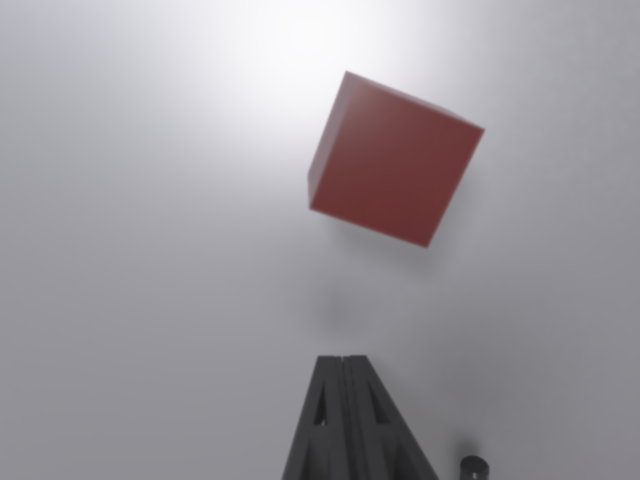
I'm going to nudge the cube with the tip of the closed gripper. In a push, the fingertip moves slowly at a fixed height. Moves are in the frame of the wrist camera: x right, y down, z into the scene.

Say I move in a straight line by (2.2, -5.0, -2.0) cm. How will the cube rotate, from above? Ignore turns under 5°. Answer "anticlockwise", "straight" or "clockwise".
anticlockwise

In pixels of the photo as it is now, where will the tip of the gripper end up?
(448, 169)

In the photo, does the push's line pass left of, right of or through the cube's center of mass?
Right of it
